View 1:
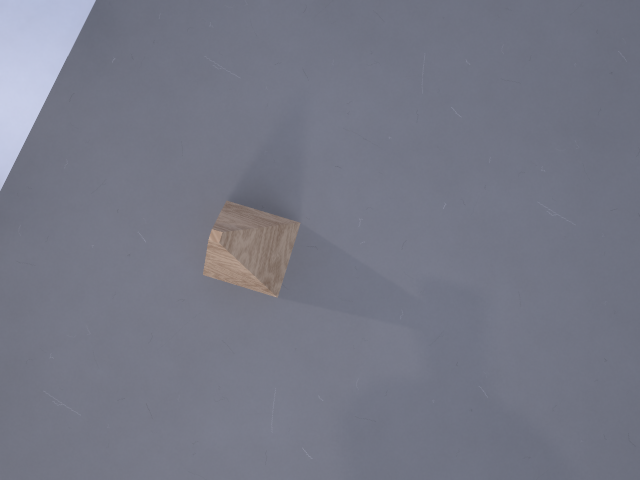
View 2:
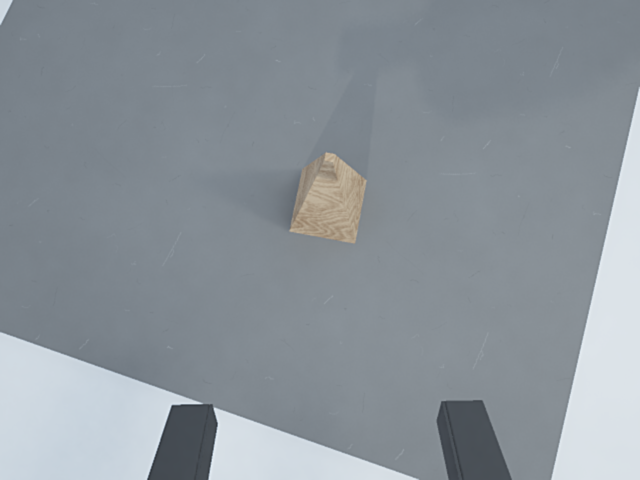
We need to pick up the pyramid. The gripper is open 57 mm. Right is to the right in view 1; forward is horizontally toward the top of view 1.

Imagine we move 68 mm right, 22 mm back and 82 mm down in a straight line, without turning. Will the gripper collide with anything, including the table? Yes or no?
No
